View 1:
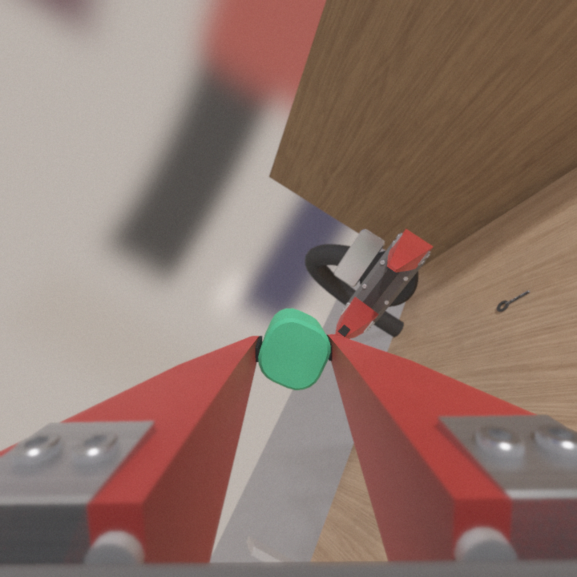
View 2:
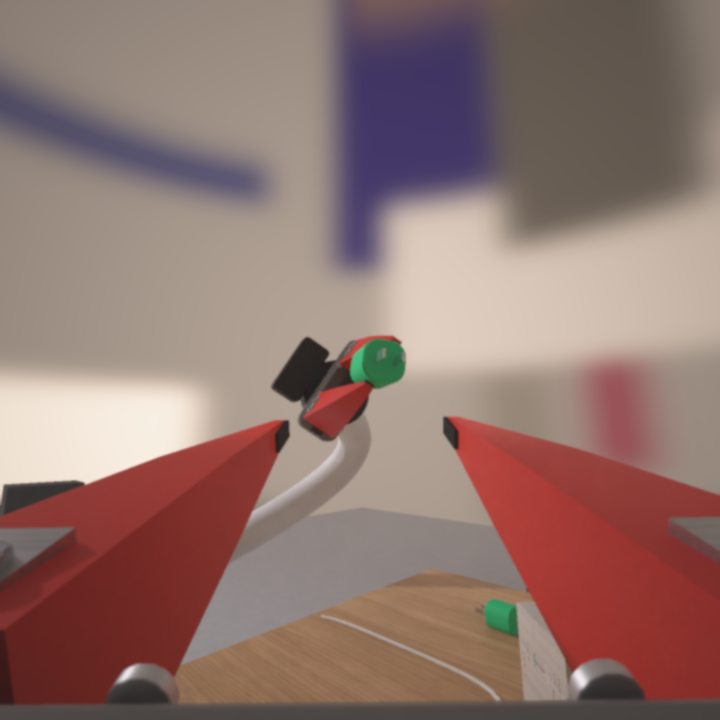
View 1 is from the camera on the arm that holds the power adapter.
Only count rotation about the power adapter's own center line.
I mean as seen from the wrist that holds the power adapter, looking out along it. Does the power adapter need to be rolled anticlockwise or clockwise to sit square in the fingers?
anticlockwise
